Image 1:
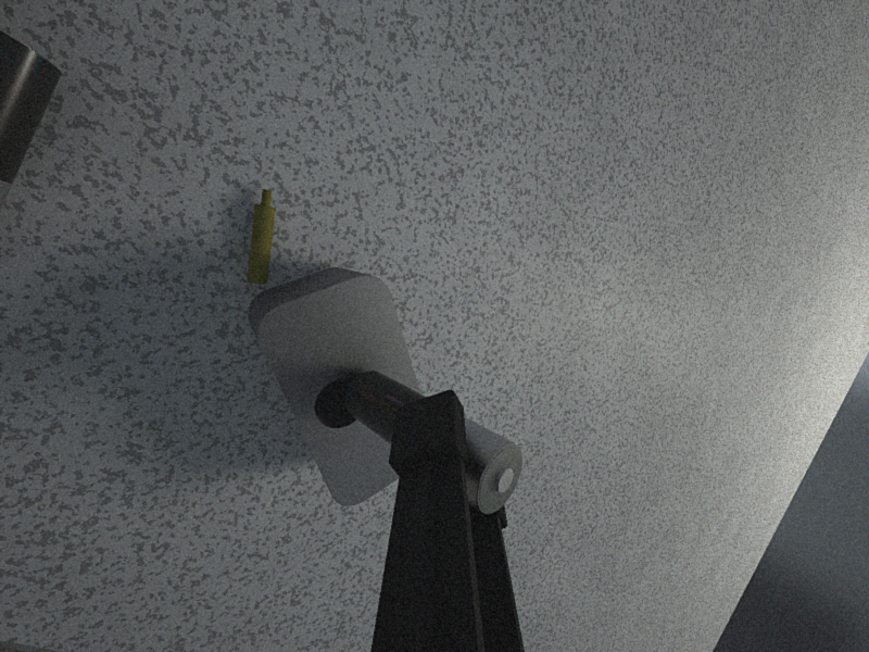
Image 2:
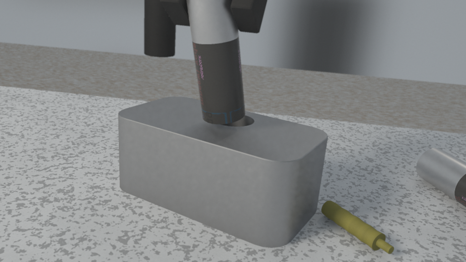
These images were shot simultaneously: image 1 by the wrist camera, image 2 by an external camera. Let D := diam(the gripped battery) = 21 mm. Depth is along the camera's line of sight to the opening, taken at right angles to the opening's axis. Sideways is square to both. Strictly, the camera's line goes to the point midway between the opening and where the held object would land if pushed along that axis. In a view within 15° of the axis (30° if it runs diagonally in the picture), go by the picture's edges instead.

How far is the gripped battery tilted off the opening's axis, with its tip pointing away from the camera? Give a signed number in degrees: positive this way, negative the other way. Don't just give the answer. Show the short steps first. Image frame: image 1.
Tip at (367, 394)
50 mm back along its center line: (451, 447)
If it were straight, that would be at (426, 455)
The difference has a component of 14.7 px away from the camera
At about 2.35 px/mm, that's 14.7 / 2.35 = 6.3 mm
Its back end leans asin(6.3 / 50) = 7° that way, so its tip points toward the camera
Final answer: -7
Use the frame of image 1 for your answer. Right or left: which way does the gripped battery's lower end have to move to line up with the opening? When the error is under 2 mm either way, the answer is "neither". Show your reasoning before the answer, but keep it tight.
Tip at (367, 394), opening at (341, 403)
Gap along the axis ≈ 4.7 mm
Pushed straight in, it lands at (363, 390)
Its miss has a component of 24.9 px right
Scale that way ≈ 2.46 px/mm
Offset = 24.9 / 2.46 = 10.1 mm
Final answer: Left
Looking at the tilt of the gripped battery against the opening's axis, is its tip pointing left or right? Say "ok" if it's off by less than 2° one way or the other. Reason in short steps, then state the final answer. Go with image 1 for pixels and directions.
Tip at (367, 394)
50 mm back along its center line: (451, 447)
If it were straight, that would be at (426, 455)
The difference has a component of 24.8 px right
At about 3.27 px/mm, that's 24.8 / 3.27 = 7.6 mm
Its back end leans asin(7.6 / 50) = 9° that way, so its tip points left
Final answer: Left
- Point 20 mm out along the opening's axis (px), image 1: (358, 424)
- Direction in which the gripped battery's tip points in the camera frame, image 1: [-0.68, -0.21, 0.71]
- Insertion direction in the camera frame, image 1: [-0.52, -0.21, 0.83]
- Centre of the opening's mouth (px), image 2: (232, 119)
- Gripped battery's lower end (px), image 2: (223, 115)
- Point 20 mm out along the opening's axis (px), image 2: (235, 81)
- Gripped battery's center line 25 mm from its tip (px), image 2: (218, 66)
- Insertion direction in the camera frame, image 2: [-0.07, 0.94, 0.33]
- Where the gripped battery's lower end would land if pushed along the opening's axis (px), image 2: (223, 124)
